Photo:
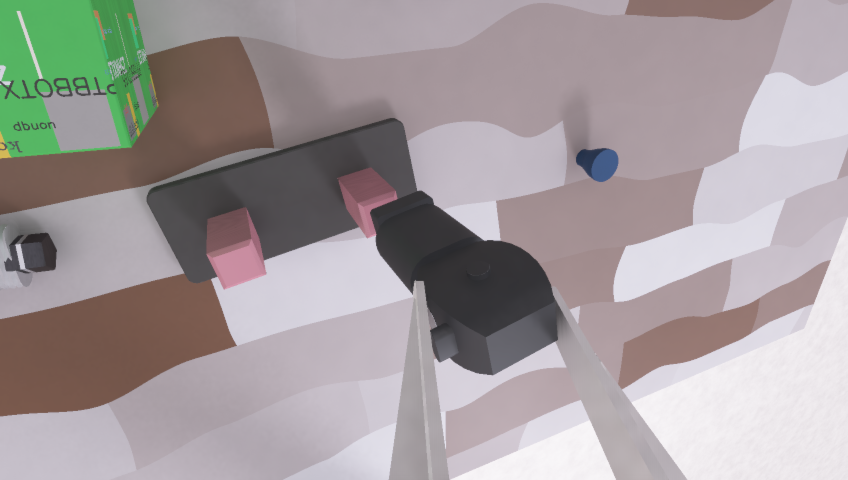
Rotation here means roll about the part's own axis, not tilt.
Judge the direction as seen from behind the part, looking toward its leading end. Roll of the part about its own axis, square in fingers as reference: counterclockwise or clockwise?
counterclockwise
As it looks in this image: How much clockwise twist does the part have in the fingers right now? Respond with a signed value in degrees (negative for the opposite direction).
-19.0
